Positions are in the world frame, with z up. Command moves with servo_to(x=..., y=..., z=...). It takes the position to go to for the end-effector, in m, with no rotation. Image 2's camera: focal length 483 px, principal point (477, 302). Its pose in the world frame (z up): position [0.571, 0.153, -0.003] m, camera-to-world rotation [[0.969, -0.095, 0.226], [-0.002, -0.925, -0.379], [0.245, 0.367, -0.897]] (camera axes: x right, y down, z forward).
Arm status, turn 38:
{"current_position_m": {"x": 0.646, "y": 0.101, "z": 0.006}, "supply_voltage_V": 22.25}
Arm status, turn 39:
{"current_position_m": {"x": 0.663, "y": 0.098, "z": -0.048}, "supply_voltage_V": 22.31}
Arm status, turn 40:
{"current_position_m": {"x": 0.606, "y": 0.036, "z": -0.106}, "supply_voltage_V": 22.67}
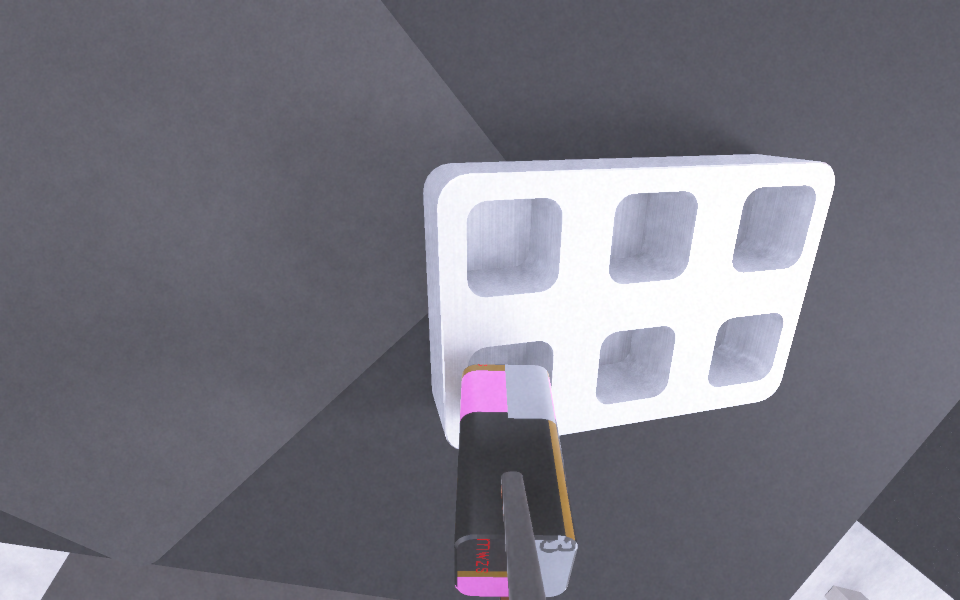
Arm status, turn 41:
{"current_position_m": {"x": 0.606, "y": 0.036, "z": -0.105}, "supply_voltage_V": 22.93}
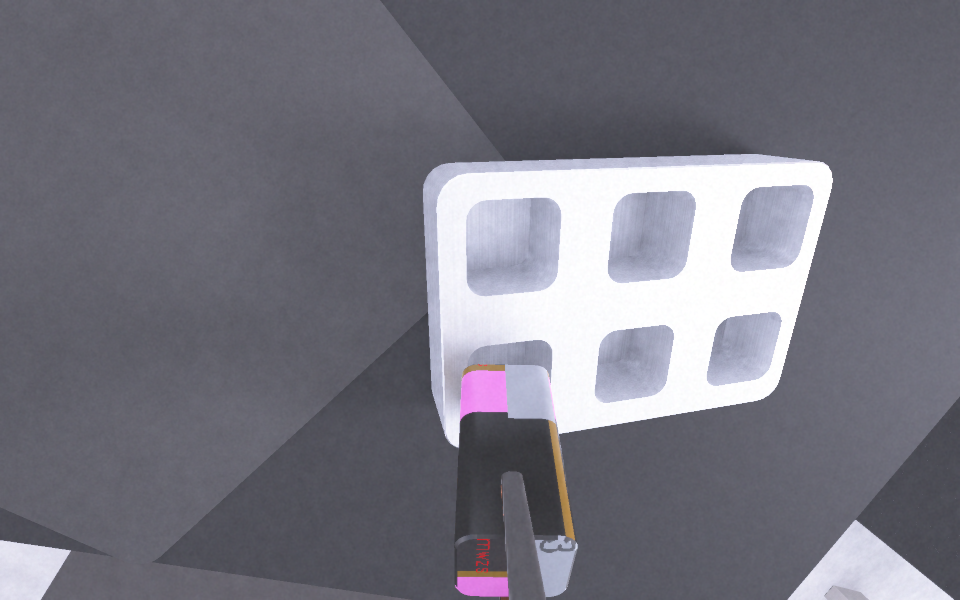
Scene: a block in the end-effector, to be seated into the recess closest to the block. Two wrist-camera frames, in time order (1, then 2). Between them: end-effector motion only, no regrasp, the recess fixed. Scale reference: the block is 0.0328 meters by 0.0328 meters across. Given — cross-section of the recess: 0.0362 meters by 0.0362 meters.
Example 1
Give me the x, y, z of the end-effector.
{"x": 0.606, "y": 0.036, "z": -0.105}

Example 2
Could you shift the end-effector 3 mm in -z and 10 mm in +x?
servo_to(x=0.616, y=0.036, z=-0.108)
